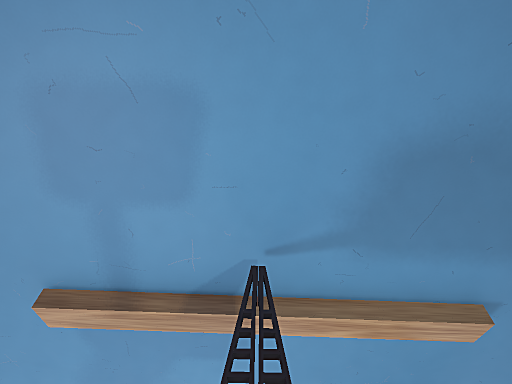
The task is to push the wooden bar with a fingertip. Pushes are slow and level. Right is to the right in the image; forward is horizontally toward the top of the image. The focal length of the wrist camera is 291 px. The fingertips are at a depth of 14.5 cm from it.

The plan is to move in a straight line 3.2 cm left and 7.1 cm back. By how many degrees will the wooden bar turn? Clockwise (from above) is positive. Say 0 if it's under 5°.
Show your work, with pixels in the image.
The push goes from (258, 268) to (209, 331).
In the image, it goes mostly down.
The center of mass is at (263, 316).
The push's line passes left of the center of mass.
Pushing down, left of the center of mass, turns it counterclockwise.
Answer: -14

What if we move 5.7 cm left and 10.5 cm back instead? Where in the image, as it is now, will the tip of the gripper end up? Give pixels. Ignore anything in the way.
(180, 352)

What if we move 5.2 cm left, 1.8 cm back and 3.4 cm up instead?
(141, 352)

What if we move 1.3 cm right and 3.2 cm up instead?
(287, 333)

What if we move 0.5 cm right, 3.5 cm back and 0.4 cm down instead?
(266, 298)
